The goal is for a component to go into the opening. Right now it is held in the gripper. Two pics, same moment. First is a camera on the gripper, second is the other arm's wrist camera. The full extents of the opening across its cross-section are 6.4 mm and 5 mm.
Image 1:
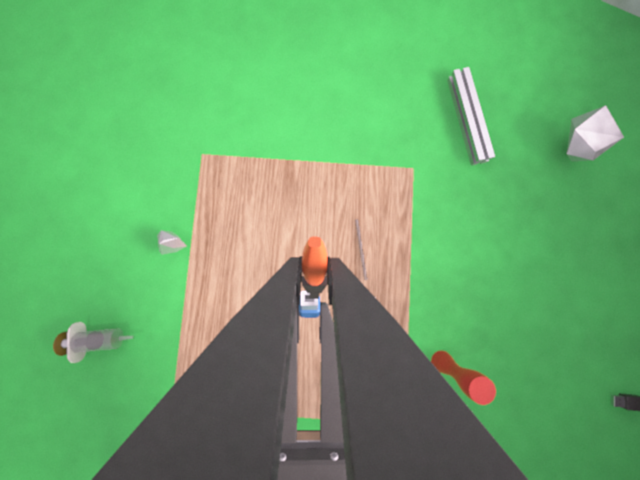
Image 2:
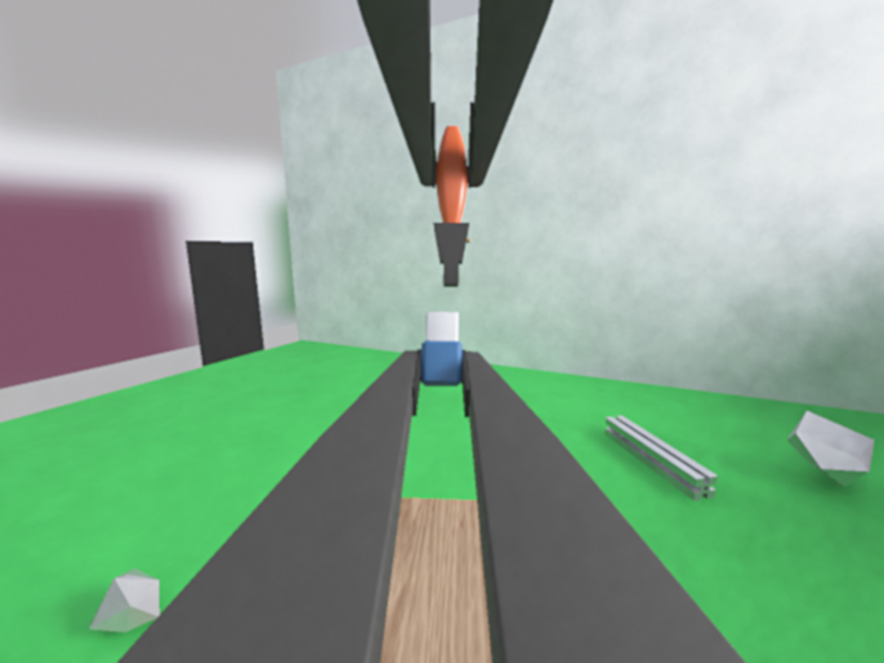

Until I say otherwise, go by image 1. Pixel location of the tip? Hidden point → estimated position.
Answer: [314, 295]
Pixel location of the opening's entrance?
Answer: [309, 298]
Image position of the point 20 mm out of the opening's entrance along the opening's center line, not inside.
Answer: [309, 286]
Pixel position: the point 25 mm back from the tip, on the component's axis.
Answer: [314, 278]
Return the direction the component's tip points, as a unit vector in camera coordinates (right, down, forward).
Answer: [-0.02, 0.52, 0.86]
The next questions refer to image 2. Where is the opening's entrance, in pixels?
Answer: [442, 315]
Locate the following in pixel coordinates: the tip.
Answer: [451, 285]
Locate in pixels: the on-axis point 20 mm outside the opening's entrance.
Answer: [443, 260]
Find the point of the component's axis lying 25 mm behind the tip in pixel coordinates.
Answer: [451, 219]
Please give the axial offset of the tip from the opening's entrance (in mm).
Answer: 10
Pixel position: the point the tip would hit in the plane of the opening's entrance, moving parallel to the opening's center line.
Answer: [450, 314]
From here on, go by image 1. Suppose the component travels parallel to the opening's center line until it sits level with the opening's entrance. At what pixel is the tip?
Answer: [314, 301]
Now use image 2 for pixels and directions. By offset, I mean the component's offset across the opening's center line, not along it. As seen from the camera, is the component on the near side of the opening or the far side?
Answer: near
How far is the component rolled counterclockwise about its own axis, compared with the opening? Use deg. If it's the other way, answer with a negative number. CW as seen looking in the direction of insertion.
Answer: 0
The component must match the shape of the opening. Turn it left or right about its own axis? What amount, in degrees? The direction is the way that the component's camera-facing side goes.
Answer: 0°
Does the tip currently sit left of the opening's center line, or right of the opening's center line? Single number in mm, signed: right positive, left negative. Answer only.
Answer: +3
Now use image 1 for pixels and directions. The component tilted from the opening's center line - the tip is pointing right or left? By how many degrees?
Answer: 0°
